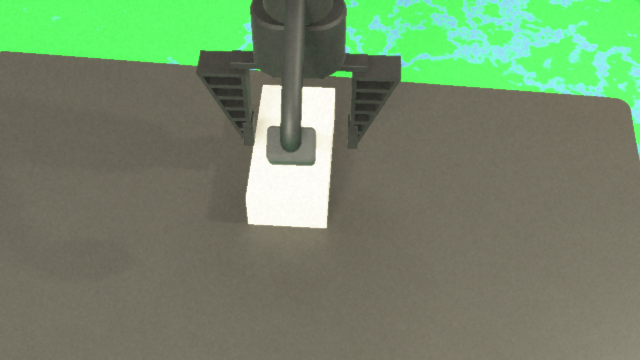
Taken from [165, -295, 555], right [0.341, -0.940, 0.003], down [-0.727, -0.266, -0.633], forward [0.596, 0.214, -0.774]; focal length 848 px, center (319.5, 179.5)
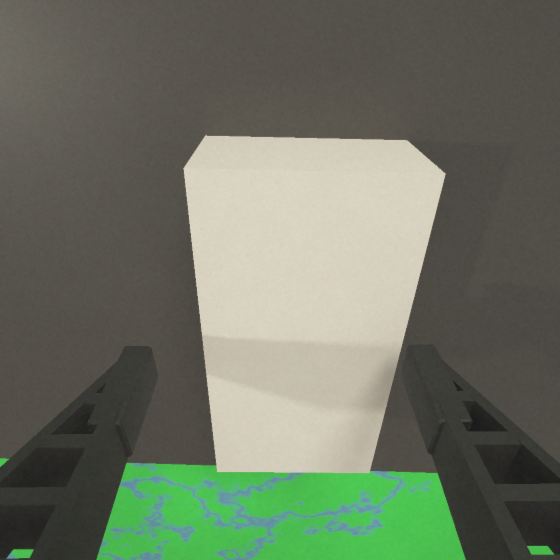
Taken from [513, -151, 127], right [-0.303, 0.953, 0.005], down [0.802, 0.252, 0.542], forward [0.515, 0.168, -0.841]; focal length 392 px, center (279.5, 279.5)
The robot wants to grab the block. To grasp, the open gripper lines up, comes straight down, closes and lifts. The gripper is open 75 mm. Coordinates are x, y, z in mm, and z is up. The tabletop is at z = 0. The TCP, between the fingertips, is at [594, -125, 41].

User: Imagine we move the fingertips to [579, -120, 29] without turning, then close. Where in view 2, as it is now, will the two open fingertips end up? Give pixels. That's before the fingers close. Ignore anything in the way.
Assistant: [189, 304] and [431, 302]

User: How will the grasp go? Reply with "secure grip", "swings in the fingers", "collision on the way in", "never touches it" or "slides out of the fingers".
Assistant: secure grip

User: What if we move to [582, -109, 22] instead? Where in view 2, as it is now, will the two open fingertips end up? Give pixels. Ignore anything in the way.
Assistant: [224, 306] and [449, 305]

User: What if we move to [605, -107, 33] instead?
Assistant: [211, 380] and [430, 378]

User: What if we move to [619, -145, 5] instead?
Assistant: [120, 330] and [306, 328]
